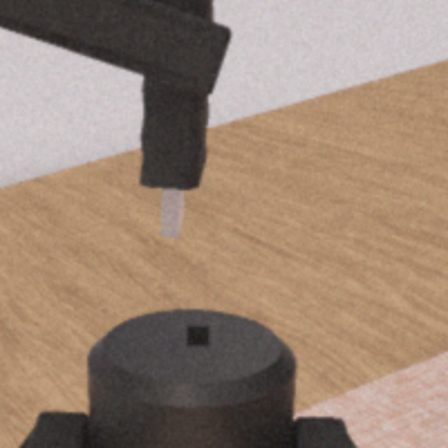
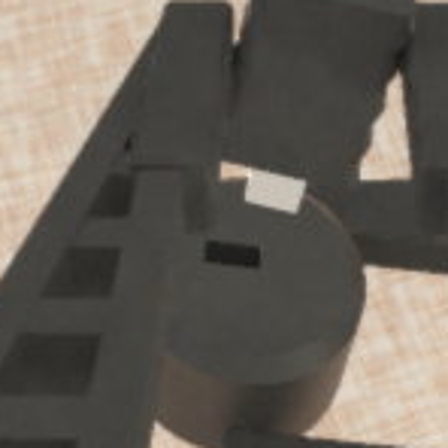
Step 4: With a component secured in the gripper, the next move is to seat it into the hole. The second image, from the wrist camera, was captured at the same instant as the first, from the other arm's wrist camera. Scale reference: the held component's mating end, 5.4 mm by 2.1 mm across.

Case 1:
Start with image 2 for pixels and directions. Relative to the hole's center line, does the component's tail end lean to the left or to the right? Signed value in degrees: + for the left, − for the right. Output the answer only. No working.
-3
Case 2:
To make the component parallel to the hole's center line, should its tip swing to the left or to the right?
Right
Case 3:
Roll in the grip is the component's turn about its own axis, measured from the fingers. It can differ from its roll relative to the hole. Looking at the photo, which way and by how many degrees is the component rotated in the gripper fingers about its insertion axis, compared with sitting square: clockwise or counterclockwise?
clockwise, 6°
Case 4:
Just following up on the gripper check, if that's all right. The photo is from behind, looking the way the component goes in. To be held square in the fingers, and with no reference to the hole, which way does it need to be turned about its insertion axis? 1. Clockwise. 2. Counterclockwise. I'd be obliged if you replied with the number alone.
2
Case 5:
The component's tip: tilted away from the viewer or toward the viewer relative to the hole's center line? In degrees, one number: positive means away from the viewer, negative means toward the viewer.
-2
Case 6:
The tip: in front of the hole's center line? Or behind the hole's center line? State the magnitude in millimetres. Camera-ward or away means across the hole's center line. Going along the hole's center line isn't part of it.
In front, 3.1 mm
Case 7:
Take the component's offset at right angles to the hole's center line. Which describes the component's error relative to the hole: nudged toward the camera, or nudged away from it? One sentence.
It's nudged toward the camera.
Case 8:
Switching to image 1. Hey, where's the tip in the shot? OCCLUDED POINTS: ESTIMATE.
(171, 229)
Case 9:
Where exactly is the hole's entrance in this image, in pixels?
(198, 335)
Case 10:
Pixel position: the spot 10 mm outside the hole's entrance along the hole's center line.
(199, 260)
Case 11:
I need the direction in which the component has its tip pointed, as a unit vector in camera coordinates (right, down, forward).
[-0.04, 0.91, 0.41]
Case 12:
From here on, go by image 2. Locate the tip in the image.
(271, 199)
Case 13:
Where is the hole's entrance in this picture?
(232, 254)
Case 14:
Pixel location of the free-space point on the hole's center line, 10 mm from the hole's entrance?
(244, 197)
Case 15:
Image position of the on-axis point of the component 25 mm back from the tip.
(326, 21)
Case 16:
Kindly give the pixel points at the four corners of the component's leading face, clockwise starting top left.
(246, 184), (298, 197), (295, 213), (243, 201)
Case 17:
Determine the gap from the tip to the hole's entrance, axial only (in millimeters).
14.6 mm
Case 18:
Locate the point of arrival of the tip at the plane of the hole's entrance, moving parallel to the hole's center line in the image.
(251, 284)
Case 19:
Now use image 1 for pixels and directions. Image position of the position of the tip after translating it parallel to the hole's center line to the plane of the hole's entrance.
(170, 342)
